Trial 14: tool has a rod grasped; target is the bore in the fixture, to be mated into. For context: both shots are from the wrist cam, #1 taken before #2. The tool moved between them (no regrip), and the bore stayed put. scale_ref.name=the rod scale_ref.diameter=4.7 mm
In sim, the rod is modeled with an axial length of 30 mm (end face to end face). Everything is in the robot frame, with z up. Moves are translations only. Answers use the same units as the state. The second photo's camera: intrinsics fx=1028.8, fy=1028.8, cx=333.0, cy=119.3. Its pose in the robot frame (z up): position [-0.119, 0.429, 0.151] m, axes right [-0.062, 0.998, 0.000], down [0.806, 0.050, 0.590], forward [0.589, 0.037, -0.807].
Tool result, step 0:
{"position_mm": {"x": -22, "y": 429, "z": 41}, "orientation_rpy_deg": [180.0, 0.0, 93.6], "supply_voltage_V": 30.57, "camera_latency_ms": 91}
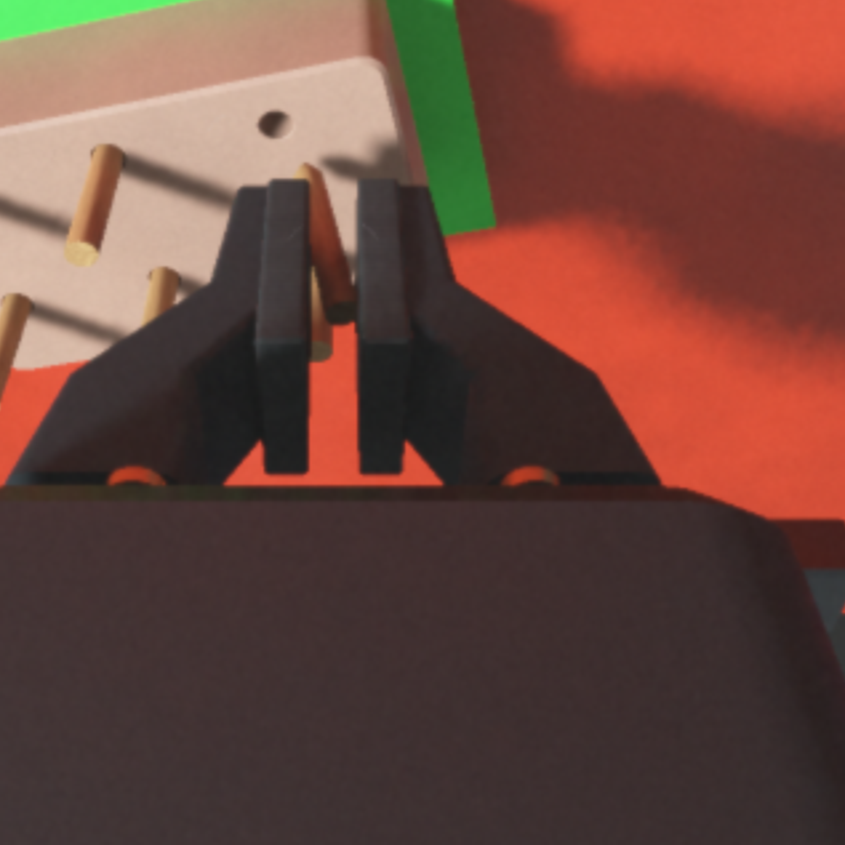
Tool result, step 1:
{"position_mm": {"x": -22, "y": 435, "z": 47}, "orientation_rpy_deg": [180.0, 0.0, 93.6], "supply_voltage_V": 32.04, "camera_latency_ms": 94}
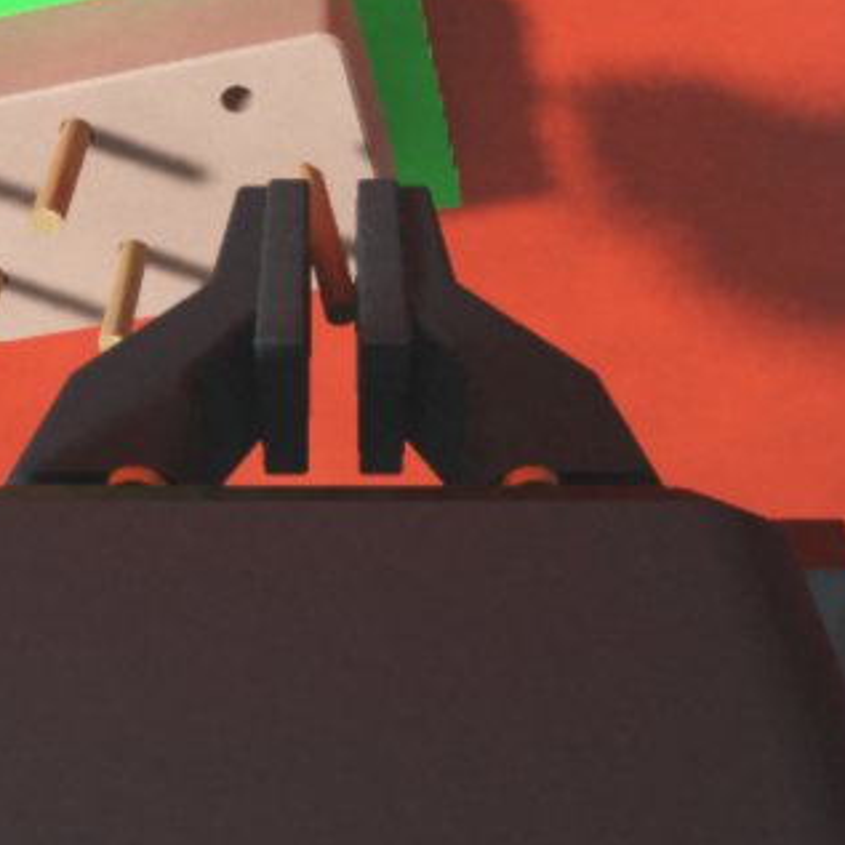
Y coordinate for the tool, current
435 mm
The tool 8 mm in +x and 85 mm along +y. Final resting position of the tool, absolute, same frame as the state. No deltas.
{"x": -14, "y": 520, "z": 47}
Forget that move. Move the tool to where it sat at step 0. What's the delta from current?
{"x": 0, "y": -6, "z": -6}
